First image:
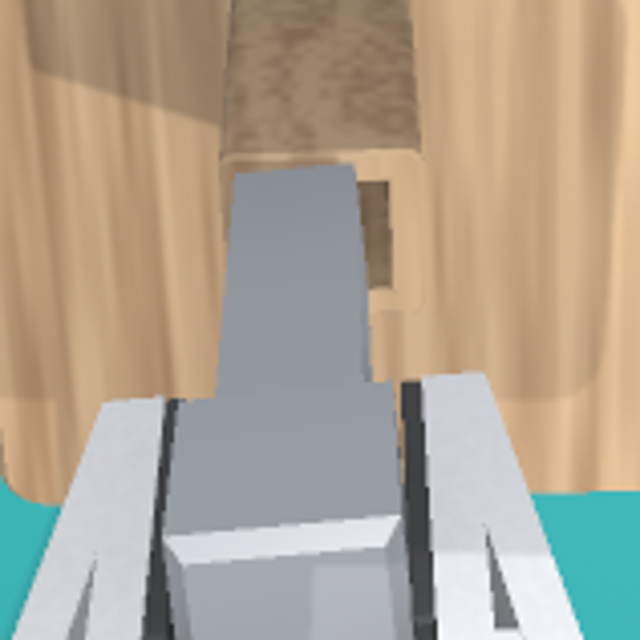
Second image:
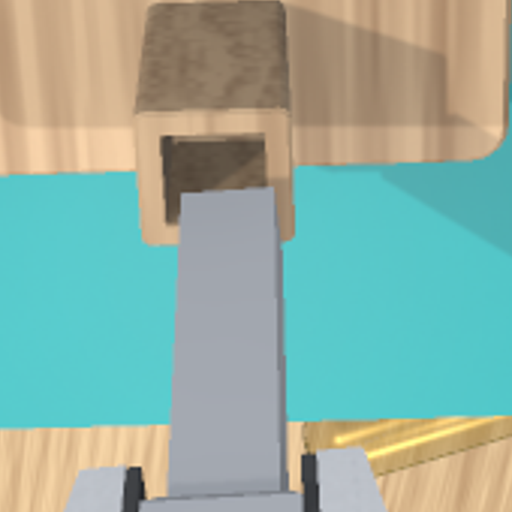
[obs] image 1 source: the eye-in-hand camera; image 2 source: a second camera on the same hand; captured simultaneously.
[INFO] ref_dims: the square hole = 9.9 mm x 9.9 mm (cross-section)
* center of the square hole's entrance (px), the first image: (323, 237)
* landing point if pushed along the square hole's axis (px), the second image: (232, 208)
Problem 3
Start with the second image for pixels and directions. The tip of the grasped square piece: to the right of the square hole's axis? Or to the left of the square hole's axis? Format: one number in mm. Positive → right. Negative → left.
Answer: 1.7
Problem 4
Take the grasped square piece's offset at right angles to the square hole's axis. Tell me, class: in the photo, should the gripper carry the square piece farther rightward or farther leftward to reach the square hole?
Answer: It should carry it farther leftward.
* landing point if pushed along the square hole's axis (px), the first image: (301, 203)
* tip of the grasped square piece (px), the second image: (232, 223)
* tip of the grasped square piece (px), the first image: (301, 224)
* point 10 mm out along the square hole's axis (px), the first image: (324, 330)
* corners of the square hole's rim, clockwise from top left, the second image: (160, 137), (265, 133), (268, 222), (166, 225)
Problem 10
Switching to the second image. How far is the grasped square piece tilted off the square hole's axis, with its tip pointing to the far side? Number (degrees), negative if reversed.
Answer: -12
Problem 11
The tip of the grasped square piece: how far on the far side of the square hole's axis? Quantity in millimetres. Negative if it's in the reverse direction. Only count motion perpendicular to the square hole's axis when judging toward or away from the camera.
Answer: 3.1
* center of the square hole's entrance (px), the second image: (215, 180)
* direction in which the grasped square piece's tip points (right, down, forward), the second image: [0.02, -0.55, 0.83]
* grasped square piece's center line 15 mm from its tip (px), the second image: (231, 351)
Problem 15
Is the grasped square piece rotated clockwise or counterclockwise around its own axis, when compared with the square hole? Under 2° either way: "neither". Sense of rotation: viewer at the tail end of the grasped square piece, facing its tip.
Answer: counterclockwise
